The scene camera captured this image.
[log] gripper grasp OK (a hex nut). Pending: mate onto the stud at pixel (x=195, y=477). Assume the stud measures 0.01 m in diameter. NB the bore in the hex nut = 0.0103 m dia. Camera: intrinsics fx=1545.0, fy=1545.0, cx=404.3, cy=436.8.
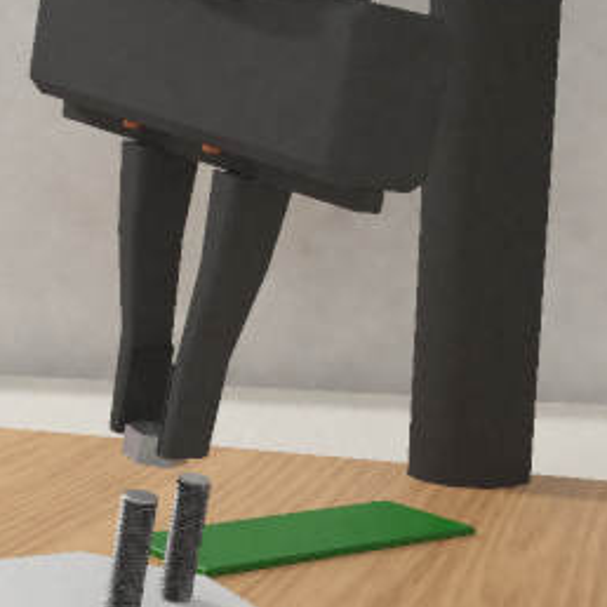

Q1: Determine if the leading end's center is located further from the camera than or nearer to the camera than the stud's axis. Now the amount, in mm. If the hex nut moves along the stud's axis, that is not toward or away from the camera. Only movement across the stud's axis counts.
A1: Unclear from this view: somewhere between 6 mm nearer and 5 mm further. A closer look or another angle would help.
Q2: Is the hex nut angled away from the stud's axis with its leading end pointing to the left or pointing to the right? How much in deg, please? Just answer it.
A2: 0.3° left
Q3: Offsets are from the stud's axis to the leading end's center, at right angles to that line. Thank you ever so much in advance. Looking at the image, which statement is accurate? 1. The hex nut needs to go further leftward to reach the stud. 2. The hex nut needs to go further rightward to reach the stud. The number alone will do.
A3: 2
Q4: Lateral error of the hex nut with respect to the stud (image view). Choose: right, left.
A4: Left
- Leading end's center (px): [154, 458]
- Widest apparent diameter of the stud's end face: 34 px
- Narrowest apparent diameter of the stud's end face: 10 px
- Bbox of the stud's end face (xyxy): [178, 472, 212, 483]
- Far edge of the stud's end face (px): [195, 472]
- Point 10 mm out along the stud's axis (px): [201, 443]
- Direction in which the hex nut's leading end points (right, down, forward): [-0.20, 0.95, 0.24]
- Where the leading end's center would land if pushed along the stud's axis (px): [152, 469]
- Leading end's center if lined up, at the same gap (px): [197, 467]
